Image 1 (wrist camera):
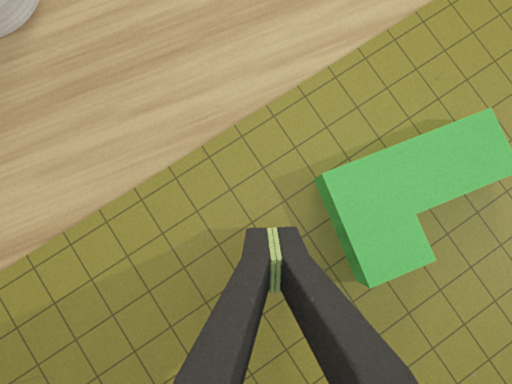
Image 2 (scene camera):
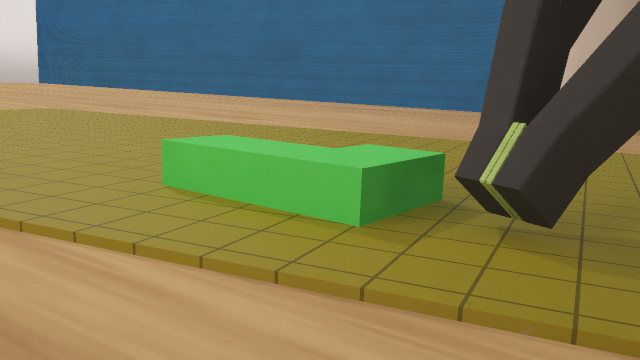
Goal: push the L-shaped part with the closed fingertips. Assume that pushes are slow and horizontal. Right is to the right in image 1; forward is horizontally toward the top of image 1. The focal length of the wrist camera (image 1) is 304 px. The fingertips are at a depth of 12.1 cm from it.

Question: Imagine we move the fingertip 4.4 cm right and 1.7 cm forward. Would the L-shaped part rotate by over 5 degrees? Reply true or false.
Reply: false

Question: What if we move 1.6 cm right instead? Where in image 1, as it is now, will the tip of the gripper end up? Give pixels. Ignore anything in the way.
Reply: [309, 244]
